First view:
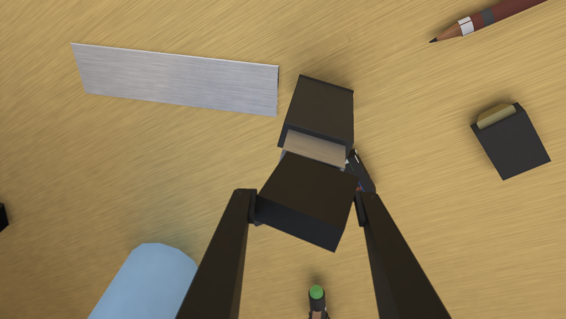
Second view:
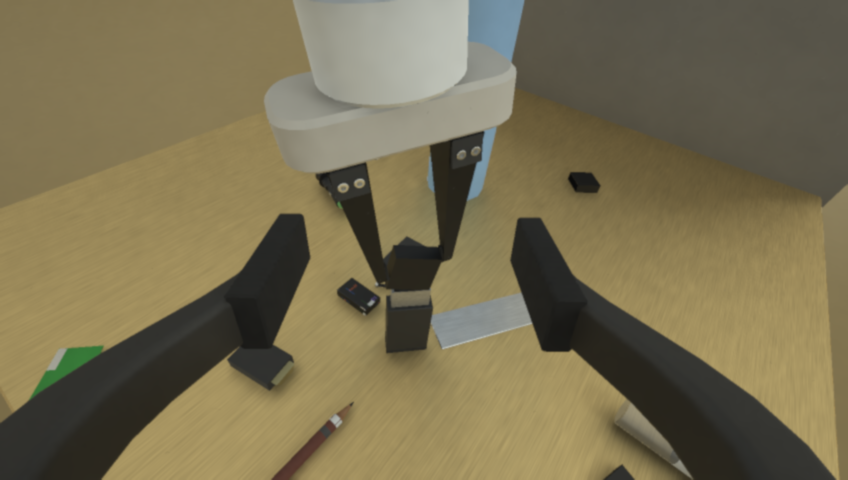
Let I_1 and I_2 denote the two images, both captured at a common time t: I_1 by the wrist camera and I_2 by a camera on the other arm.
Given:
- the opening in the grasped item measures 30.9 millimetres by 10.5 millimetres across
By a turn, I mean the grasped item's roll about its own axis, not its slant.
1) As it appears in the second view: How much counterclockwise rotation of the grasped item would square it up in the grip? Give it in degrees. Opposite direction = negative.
10
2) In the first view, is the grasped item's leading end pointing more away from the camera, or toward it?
away
